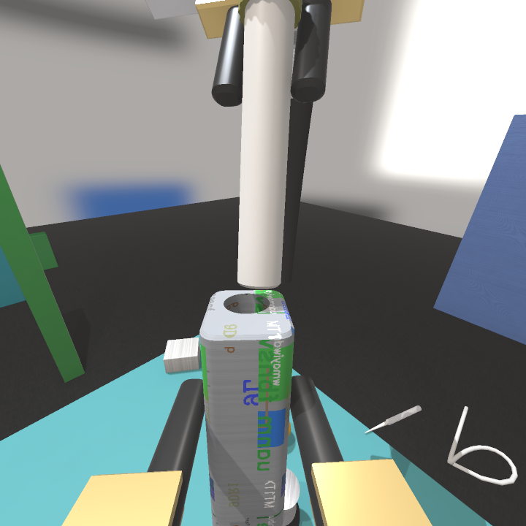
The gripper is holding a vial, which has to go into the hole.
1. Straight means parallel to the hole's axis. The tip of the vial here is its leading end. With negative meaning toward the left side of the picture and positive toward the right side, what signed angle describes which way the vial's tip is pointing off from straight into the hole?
-2°
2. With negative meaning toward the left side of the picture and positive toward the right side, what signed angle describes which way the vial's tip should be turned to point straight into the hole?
+2°
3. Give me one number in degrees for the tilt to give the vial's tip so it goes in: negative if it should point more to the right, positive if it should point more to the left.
-2°
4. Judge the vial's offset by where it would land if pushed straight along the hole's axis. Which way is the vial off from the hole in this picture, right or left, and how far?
Right, 4.7 mm
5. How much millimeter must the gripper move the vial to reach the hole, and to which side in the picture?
4.7 mm to the left
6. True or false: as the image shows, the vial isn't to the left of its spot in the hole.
True
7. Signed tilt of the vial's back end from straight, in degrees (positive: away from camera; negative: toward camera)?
+8°
